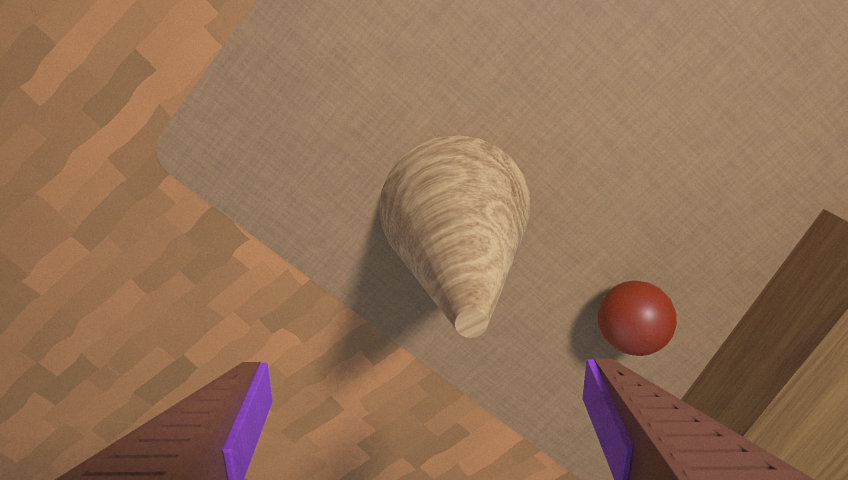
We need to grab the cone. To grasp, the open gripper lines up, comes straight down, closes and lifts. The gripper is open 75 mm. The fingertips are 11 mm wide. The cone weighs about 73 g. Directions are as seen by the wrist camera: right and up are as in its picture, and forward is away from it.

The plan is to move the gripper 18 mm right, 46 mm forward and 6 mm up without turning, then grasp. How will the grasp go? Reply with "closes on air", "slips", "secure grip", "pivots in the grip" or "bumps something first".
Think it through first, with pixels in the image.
Open fingertips: [365, 328] and [602, 326]
Their height above the table: 78 mm
Way in: clear.
The fingers overlap it by 12 mm from their tips.
They meet a corner or a slope.
That's too steep for friction to hold.
Answer: slips

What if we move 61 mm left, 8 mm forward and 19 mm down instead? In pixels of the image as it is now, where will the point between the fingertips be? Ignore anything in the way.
[185, 447]

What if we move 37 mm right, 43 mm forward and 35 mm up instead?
[545, 234]

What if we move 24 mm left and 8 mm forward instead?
[333, 373]

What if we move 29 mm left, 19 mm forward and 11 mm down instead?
[319, 404]

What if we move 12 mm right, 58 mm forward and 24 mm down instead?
[461, 410]
